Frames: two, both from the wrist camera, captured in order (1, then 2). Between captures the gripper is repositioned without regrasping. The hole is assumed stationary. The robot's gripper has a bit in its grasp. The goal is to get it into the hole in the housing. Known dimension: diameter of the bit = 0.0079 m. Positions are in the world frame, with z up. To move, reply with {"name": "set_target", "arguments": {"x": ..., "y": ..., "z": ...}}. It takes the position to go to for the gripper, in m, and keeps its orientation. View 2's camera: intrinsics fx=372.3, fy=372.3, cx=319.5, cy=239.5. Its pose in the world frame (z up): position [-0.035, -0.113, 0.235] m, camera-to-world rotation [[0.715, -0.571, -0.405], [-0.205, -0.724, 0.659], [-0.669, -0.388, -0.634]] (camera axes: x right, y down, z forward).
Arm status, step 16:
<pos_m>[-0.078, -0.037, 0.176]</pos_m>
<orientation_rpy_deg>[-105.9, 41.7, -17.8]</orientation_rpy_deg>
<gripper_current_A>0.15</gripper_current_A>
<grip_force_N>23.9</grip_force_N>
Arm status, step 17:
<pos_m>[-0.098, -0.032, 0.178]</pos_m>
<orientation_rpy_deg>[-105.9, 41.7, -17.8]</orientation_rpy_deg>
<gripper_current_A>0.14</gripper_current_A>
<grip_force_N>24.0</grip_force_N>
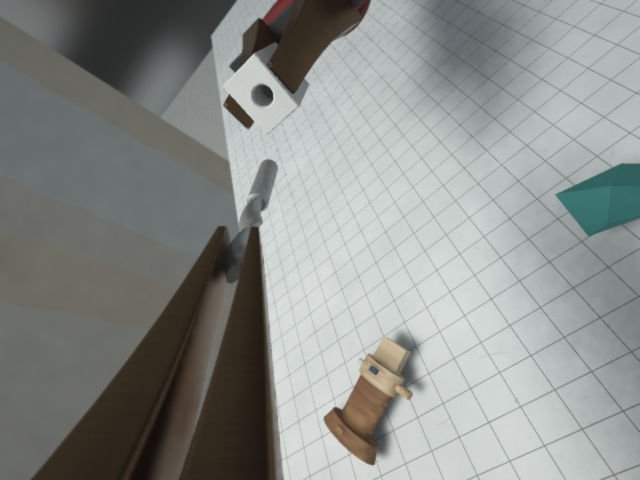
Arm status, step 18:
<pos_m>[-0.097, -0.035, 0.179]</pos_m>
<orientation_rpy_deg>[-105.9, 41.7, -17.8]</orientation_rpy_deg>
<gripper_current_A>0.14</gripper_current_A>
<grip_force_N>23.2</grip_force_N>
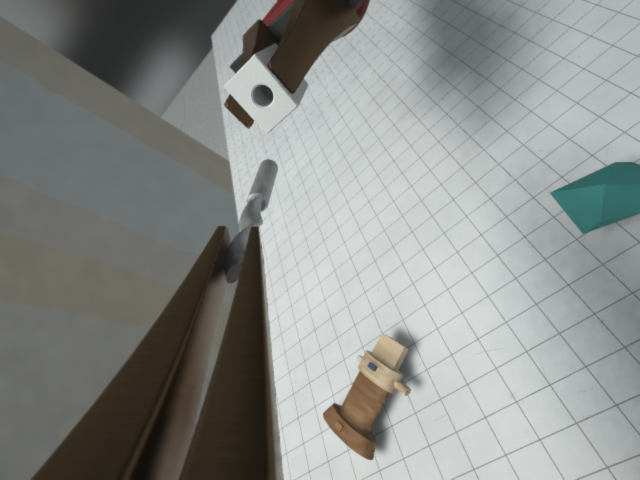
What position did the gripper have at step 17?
[-0.098, -0.032, 0.178]
